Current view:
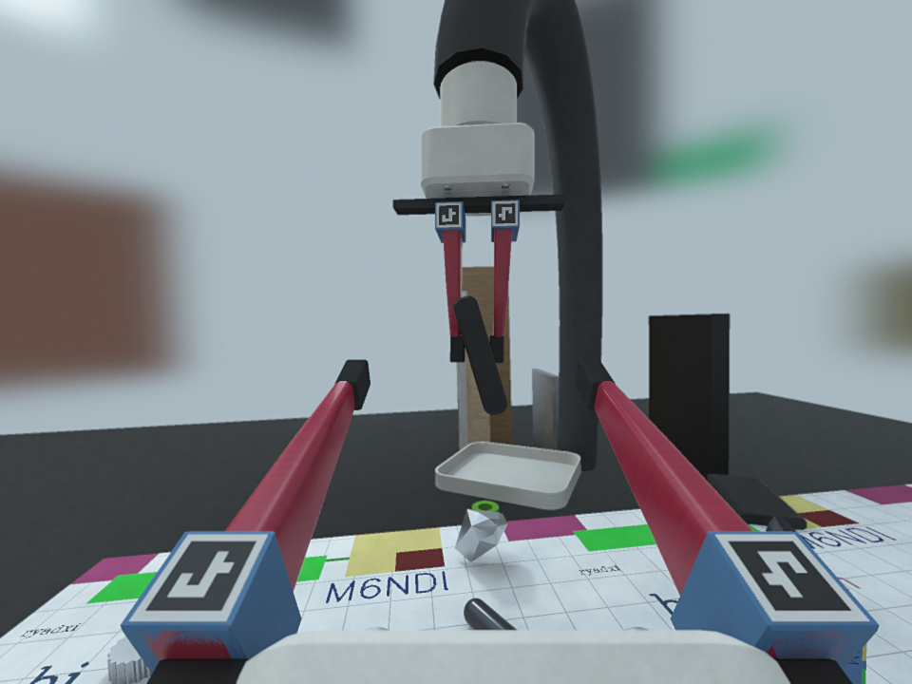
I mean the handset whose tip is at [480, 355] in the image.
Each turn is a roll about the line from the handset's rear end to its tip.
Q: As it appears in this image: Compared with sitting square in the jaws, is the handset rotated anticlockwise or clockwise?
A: anticlockwise
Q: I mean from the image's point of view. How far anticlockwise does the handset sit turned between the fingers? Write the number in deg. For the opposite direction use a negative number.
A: +16.9
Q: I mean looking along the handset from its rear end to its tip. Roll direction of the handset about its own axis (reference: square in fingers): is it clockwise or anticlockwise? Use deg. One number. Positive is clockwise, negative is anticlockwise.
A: +16.9
